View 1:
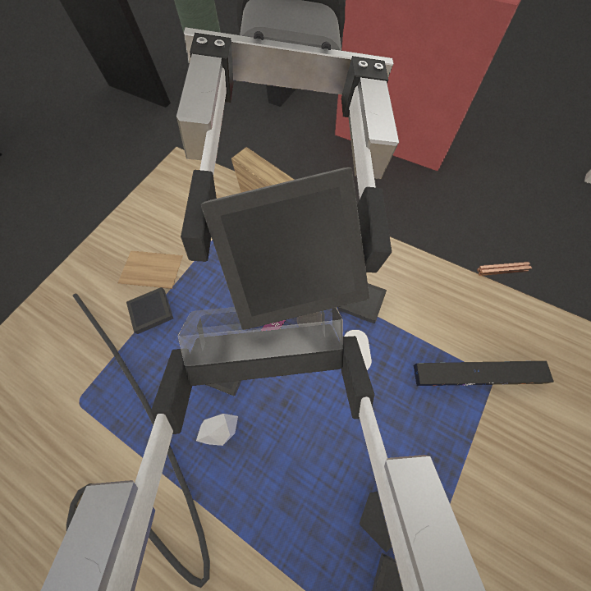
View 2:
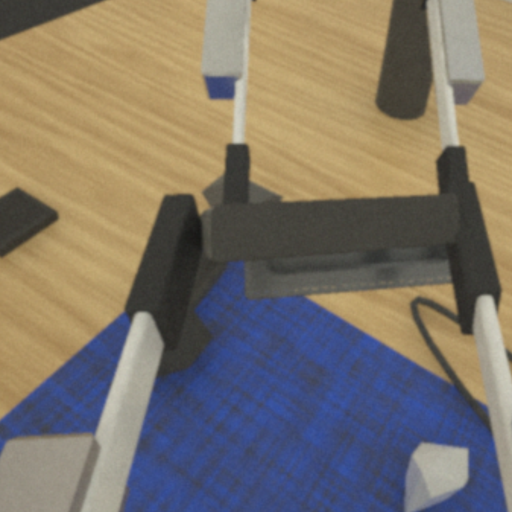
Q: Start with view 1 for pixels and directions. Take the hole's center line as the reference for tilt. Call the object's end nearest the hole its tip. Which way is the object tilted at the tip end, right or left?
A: Right
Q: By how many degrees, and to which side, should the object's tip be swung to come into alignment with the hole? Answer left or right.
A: 9 degrees, left
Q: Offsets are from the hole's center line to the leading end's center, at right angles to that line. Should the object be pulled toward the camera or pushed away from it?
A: pushed
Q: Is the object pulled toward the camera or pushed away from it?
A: pulled
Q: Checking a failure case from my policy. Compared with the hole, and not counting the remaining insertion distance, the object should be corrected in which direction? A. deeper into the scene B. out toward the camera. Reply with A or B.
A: A
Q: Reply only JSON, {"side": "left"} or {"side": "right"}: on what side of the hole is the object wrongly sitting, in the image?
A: {"side": "right"}
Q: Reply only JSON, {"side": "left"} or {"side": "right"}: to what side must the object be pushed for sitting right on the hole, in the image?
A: {"side": "left"}
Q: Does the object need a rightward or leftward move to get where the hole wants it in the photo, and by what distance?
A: Leftward, 18.0 mm
